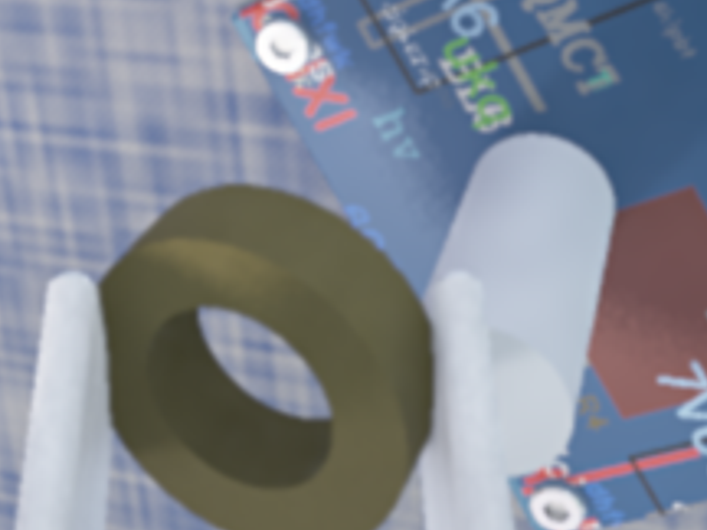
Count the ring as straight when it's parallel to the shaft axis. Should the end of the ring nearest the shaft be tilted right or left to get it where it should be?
left
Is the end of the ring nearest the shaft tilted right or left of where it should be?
right
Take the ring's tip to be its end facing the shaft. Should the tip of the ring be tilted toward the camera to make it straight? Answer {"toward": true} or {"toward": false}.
{"toward": false}
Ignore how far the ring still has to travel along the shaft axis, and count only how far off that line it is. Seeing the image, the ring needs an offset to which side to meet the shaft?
The right
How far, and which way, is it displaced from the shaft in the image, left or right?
18 mm left
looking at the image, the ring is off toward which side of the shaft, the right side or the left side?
the left side
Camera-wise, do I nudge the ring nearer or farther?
farther
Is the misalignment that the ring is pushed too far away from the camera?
No
